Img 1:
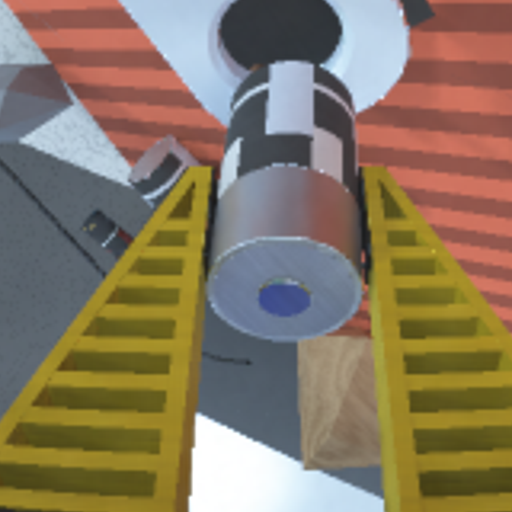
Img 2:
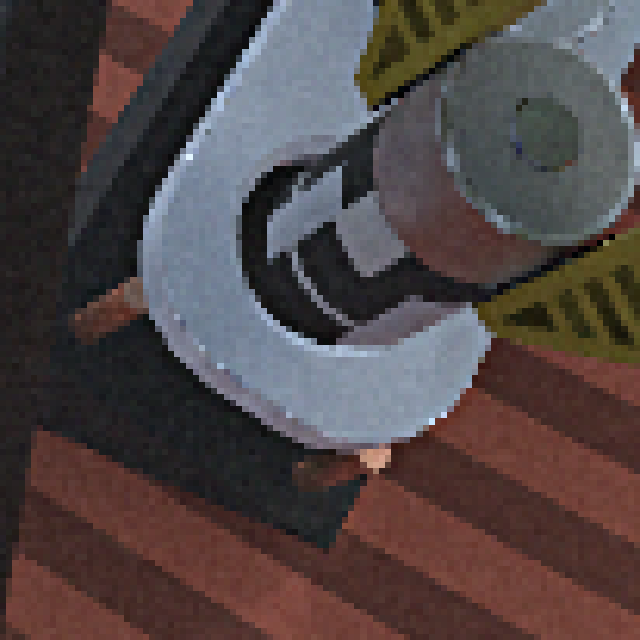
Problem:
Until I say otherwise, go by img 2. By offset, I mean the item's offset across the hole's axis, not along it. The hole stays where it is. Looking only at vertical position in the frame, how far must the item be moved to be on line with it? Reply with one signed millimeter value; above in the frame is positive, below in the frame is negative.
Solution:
+2 mm
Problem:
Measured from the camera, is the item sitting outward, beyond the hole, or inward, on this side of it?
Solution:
Inward
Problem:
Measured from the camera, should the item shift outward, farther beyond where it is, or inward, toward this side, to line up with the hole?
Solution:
Outward
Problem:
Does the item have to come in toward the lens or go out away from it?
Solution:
out
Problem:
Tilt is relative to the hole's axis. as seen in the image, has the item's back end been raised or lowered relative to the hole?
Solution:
it's been raised.
